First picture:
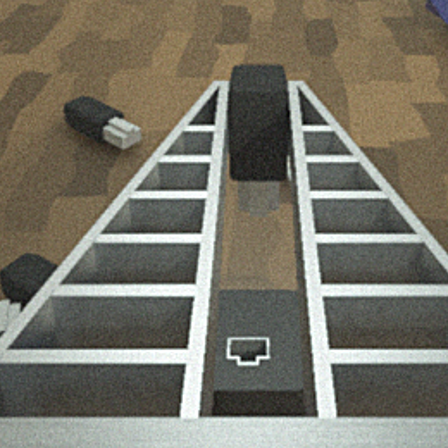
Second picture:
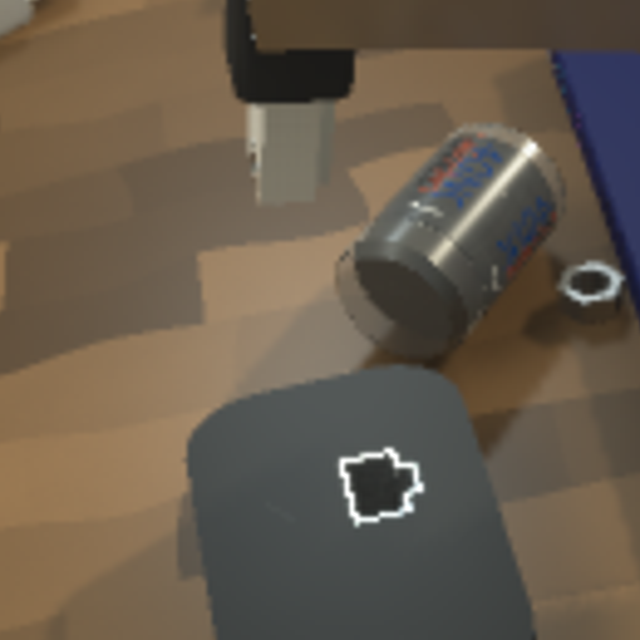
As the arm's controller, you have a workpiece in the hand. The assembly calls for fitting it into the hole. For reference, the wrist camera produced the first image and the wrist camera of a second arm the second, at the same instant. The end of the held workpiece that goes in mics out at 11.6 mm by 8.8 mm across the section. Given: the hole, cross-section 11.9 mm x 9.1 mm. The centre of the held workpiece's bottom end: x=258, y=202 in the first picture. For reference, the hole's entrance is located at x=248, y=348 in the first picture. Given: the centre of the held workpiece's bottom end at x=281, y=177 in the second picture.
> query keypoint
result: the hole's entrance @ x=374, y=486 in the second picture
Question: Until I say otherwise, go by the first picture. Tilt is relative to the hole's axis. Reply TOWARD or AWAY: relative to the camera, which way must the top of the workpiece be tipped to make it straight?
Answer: AWAY
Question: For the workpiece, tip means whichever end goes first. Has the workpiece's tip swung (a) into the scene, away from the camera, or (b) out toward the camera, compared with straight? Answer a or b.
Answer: a
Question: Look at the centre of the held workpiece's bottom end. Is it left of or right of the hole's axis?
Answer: Right
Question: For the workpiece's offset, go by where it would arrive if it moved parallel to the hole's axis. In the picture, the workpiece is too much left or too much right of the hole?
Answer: Too much right
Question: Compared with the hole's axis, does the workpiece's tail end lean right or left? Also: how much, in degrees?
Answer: Left, 0.3 degrees
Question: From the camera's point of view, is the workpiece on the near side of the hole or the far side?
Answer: The far side.
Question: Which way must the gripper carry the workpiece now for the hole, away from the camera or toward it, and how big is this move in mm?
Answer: Toward the camera, 5 mm.
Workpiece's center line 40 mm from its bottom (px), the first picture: x=258, y=95
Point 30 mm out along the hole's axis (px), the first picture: x=247, y=271
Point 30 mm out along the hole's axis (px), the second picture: x=346, y=318
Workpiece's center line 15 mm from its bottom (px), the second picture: x=286, y=71
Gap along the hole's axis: 51 mm
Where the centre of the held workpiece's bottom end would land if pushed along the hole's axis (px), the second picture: x=337, y=478
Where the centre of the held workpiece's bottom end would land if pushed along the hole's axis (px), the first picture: x=258, y=336
